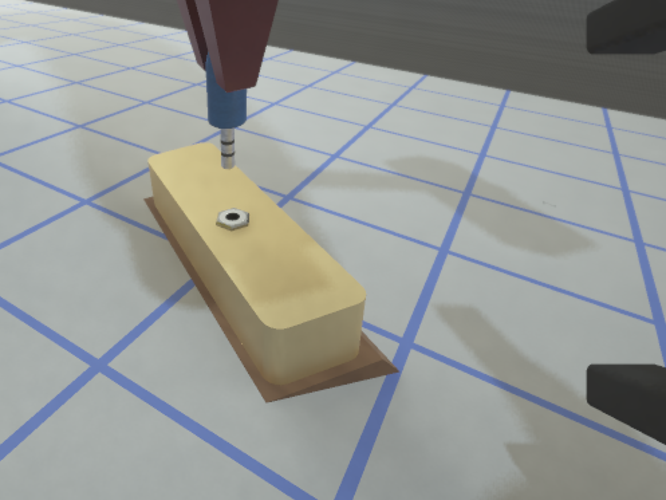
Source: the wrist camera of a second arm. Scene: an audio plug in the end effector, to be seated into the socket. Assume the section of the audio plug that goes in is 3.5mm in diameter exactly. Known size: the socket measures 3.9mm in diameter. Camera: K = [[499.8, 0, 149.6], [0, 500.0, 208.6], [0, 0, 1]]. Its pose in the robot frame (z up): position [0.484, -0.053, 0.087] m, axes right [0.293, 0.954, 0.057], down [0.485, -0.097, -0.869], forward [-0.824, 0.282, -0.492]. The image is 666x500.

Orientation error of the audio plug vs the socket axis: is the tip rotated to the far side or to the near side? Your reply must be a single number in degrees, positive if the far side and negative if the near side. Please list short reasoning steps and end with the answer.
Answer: If it were straight, the audio plug would be seen about 61° from end-on
It's seen about 56° from end-on
Its tail end leans 61 - 56 = 5° to the near side, so its tip points to the far side
Answer: 5
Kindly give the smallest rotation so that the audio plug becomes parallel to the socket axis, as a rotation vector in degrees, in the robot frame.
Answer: [0, -6, -1]
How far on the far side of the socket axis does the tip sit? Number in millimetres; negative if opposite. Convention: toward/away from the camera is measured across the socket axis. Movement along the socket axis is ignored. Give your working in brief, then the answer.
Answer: Tip at (228, 167), socket at (232, 216)
Gap along the axis ≈ 13.1 mm
Pushed straight in, it lands at (230, 208)
Its miss has a component of 8.0 px to the far side
Scale that way ≈ 2.06 px/mm
Offset = 8.0 / 2.06 = 3.9 mm
Answer: 3.9
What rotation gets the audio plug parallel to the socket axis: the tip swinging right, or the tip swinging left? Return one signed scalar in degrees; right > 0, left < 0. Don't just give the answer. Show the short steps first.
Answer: Tip at (228, 167)
20 mm back along its center line: (226, 96)
If it were straight, that would be at (223, 93)
The difference has a component of 2.7 px right
At about 4.27 px/mm, that's 2.7 / 4.27 = 0.6 mm
Its tail end leans asin(0.6 / 20) = 2° that way, so its tip points left
Answer: 2
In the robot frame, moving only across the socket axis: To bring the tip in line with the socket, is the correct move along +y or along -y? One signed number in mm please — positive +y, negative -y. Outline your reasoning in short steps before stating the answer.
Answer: Move right ≈ 0.5 mm, along [0.39, 0.90, 0.18]
Move to the far side ≈ -3.9 mm, along [-0.92, 0.39, 0.08]
y: 0.5 × 0.9 + -3.9 × 0.39 = -1.1 mm
Answer: -1.1
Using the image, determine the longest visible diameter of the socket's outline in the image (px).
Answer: 15 px
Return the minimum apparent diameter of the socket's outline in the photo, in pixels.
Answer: 8 px
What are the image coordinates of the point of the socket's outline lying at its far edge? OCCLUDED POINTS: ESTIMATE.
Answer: (232, 212)
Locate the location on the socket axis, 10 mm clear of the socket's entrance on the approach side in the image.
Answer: (230, 184)
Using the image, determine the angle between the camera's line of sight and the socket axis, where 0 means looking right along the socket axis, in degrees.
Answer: 56°
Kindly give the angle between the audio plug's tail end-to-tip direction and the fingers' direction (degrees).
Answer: 6°
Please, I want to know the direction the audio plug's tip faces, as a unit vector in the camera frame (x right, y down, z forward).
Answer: [0.11, 0.78, 0.62]
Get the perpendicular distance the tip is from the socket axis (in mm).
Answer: 3.9 mm
